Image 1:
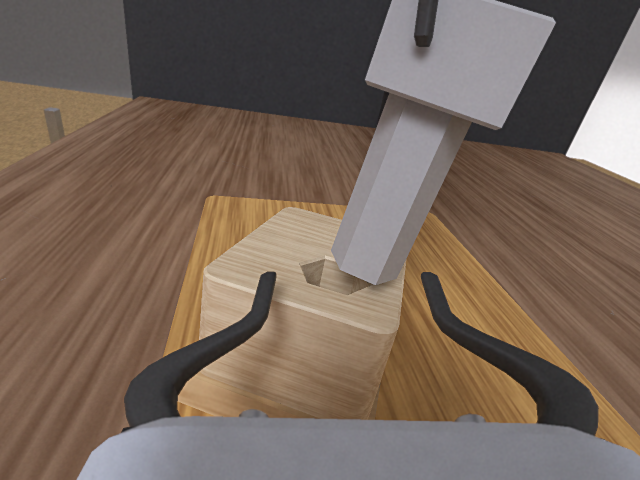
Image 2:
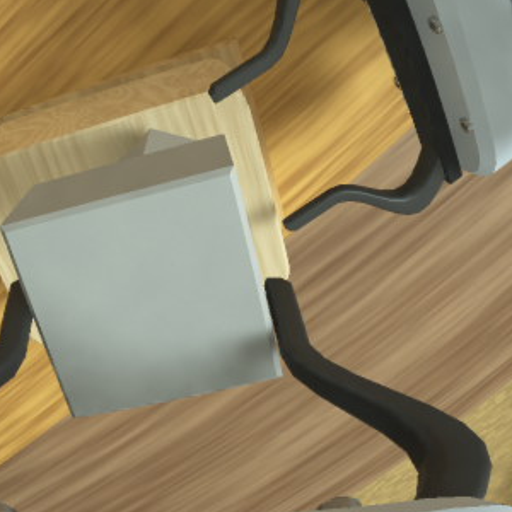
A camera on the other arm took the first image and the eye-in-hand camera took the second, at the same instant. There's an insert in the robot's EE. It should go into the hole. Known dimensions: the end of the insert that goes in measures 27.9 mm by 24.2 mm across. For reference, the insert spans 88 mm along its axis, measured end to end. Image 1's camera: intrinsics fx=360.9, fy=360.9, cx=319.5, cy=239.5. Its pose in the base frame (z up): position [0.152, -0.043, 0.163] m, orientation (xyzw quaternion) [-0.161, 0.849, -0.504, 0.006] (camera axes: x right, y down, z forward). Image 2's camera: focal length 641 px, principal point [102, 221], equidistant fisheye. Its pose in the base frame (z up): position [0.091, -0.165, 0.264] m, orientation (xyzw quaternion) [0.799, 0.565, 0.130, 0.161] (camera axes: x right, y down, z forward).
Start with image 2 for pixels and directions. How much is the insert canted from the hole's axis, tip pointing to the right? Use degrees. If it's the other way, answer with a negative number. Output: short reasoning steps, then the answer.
Tip at [163, 173]
50 mm back along its center line: [156, 230]
If it were straight, that would be at [164, 255]
The difference has a component of 7.5 px to the left
At about 4.5 px/mm, that's 7.5 / 4.5 = 1.7 mm
Its rear end leans asin(1.7 / 50) = 2° that way, so its tip points to the right
Answer: 2

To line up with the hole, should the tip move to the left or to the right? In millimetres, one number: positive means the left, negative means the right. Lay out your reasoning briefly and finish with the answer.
Tip at [163, 173], hole at [174, 192]
Gap along the axis ≈ 7.2 mm
Pushed straight in, it lands at [163, 164]
Its miss has a component of 9.9 px to the left
Scale that way ≈ 3.25 px/mm
Offset = 9.9 / 3.25 = 3.0 mm
Answer: -3.0

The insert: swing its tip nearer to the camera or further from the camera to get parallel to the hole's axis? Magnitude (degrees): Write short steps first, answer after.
If it were straight, the insert would be seen about 22° from end-on
It's seen about 15° from end-on
Its rear end leans 22 - 15 = 7° nearer to the camera, so its tip points further from the camera
Answer: Nearer, 7 degrees

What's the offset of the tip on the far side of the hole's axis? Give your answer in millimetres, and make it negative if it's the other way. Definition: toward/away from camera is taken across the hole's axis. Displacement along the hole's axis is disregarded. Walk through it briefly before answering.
Image 2: tip at [163, 173], hole at [174, 192]
Image 1: tip at [363, 264], hole at [335, 273]
Let g be the gap along the axis, d the offset away from image 2's camera, and s the offset to the right in image 2
s ≈ -3.0 mm
In image 2 it looks -5.9 mm out along the axis: 0.4 g + 0.92 d + 0.02 s = -5.9
In image 1 it looks 6.0 mm out along the axis: 0.88 g + 0.17 d - 0.43 s = 6.0
Solving: g = 7.2 mm, d = -9.5 mm
Answer: -9.5
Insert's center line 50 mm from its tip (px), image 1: [415, 140]
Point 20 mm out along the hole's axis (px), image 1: [345, 228]
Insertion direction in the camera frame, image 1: [-0.18, 0.90, 0.39]
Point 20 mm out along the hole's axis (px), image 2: [175, 220]
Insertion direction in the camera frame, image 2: [0.08, -0.44, 0.90]
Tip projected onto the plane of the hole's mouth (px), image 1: [359, 280]
